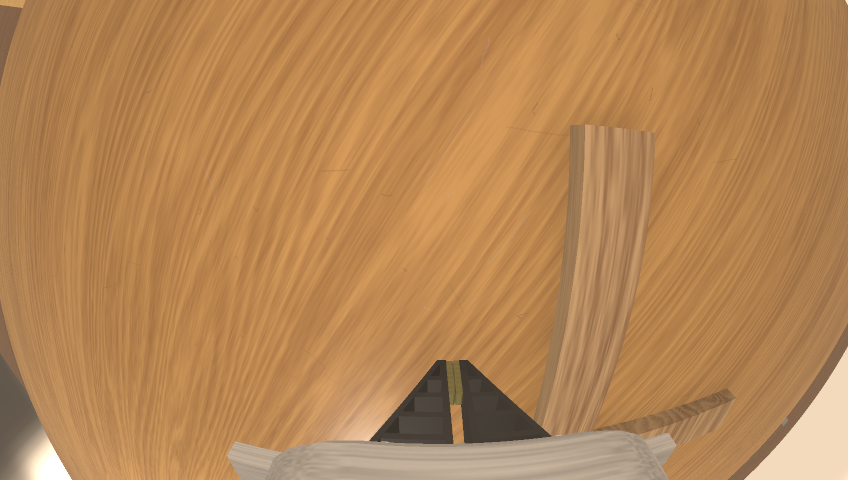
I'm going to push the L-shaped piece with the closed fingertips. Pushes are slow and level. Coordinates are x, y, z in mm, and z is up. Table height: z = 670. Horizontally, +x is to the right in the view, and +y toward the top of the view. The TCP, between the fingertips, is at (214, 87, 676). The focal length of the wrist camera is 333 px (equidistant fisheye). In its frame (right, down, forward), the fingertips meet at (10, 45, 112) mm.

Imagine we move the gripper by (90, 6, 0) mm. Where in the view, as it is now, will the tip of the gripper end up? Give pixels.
(663, 335)

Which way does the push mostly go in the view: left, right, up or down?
right

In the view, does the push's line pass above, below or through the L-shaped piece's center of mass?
Above it

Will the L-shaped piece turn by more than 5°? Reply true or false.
true
